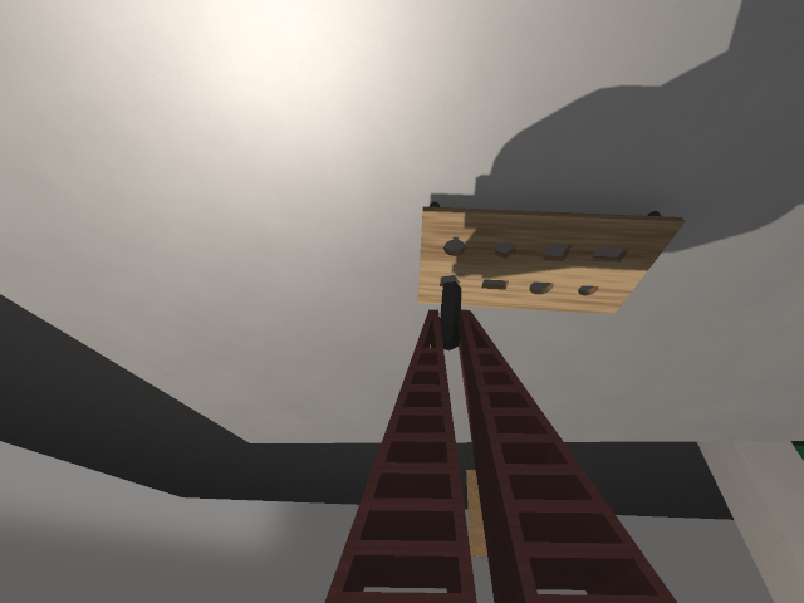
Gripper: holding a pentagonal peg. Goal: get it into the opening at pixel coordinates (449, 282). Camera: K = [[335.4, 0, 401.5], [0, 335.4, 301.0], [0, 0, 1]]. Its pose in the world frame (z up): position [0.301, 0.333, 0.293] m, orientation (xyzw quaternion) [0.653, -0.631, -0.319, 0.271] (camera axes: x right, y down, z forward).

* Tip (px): (451, 286)
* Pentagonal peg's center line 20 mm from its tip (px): (449, 320)
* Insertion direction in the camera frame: [0.07, -0.76, 0.65]
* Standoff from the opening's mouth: 12.0 mm
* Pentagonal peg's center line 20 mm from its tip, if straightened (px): (452, 318)
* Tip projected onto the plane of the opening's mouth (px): (451, 269)
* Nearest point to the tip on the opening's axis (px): (449, 299)
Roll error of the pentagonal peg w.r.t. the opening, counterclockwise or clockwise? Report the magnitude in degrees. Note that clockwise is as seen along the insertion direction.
0°
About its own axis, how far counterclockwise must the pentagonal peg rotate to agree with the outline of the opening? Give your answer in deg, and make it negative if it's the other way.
0
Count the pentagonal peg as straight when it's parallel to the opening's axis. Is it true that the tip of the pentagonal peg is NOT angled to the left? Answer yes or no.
yes
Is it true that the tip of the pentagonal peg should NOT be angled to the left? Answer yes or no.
no
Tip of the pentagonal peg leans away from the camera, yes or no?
No
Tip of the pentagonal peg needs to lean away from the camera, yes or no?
Yes
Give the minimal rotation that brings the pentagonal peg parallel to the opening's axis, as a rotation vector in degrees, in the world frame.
[4, 4, 0]
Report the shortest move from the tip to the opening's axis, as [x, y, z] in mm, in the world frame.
[-9.4, -0.1, 0.0]
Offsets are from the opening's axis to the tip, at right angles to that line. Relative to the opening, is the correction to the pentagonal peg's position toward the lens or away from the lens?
Away from the lens
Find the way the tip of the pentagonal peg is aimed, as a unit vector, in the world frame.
[0.07, -0.07, -0.99]
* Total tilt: 6°
